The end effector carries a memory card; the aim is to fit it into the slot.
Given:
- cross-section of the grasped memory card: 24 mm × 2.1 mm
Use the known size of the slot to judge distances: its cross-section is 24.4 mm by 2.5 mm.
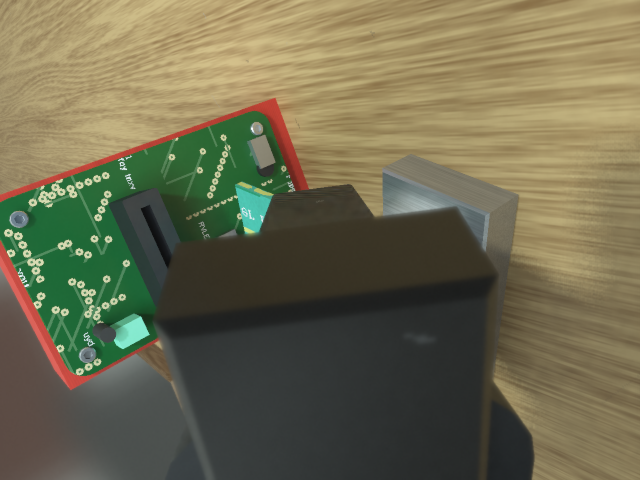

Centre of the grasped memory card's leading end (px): (246, 226)
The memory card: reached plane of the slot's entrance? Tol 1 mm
No
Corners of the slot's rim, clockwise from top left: (140, 208), (149, 204), (188, 291), (179, 296)
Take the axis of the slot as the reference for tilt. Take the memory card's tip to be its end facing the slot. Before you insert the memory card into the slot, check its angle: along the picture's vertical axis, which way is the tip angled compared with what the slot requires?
Up
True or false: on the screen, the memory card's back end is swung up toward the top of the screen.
False
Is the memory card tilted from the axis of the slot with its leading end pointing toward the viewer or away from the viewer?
Toward
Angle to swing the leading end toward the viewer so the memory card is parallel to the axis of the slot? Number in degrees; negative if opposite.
-12
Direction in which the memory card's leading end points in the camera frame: [-0.69, -0.30, 0.66]
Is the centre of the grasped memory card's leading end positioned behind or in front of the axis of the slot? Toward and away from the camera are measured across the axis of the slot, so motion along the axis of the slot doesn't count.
Behind
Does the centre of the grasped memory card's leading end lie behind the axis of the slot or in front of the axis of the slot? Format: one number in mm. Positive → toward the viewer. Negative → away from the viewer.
-17
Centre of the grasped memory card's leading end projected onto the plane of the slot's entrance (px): (226, 226)
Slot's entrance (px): (165, 251)
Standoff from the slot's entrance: 12 mm
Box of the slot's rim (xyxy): [140, 204, 188, 296]
